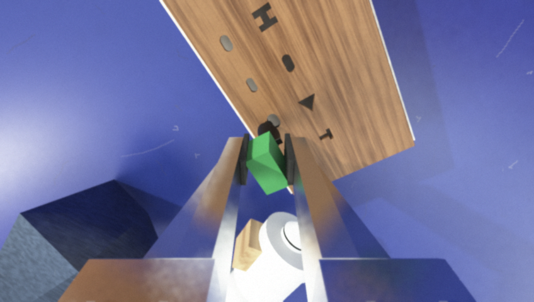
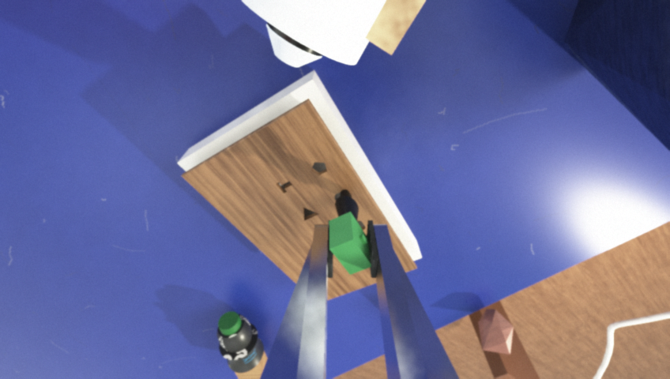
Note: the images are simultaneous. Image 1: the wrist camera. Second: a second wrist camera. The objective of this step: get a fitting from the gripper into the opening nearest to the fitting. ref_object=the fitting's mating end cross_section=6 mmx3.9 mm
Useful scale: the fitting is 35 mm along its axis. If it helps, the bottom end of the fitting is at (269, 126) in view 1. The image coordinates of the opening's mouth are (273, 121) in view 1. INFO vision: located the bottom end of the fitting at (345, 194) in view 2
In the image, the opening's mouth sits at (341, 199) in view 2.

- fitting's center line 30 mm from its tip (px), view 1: (268, 165)
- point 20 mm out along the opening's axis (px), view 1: (274, 142)
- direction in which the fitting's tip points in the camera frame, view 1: [0.02, -0.51, 0.86]
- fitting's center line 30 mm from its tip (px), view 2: (350, 247)
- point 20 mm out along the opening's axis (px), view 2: (342, 232)
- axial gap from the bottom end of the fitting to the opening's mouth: 0.2 mm
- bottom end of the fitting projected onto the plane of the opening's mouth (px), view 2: (345, 194)
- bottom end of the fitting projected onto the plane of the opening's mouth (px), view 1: (269, 126)

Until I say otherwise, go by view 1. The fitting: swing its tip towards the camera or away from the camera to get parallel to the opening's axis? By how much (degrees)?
away, 1.1 deg

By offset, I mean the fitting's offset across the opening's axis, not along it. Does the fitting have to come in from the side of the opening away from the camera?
Yes

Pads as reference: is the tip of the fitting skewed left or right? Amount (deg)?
right, 1.3 deg

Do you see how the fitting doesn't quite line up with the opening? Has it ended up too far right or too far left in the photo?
It's ended up too far left.

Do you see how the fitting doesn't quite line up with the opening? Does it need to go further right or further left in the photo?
It needs to go further right.

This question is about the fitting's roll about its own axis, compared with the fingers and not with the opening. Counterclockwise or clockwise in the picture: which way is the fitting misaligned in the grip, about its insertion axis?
counterclockwise

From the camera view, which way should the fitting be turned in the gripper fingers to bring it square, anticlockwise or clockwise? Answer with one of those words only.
clockwise

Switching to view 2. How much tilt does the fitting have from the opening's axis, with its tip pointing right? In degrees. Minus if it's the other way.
-0.9

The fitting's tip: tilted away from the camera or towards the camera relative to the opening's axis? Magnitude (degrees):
away, 1.0 deg
